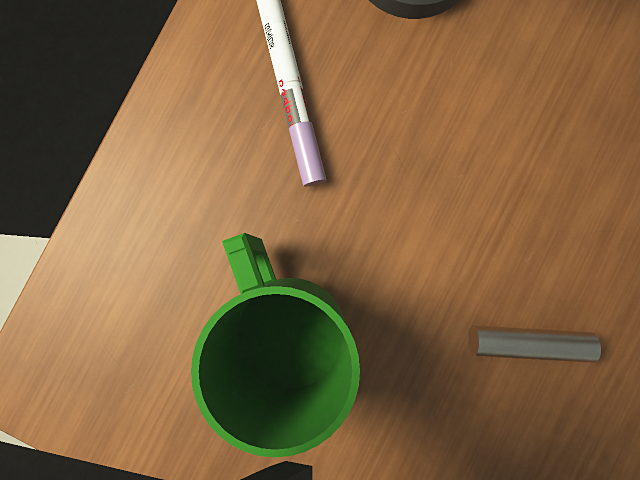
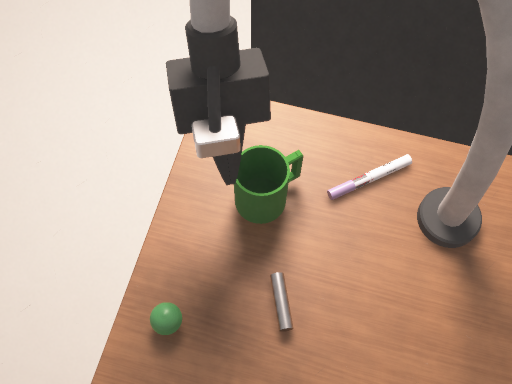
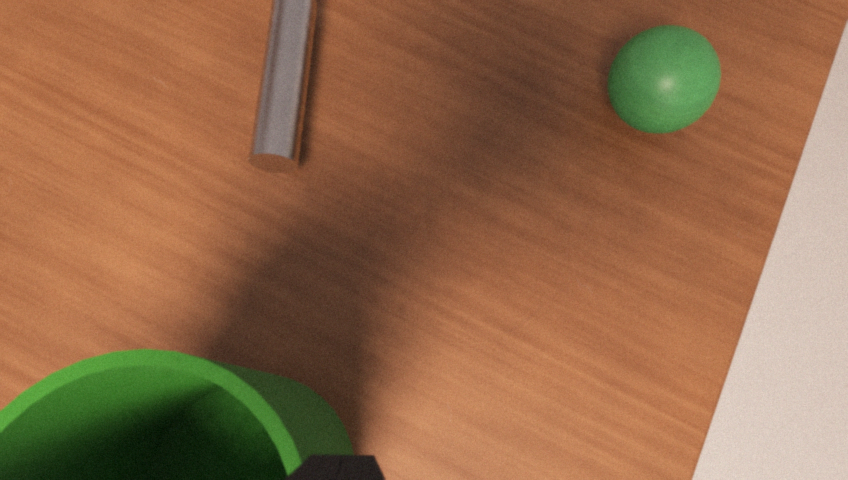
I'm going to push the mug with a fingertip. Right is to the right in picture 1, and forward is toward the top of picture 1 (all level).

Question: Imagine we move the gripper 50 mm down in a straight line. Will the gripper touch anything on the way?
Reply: Yes.
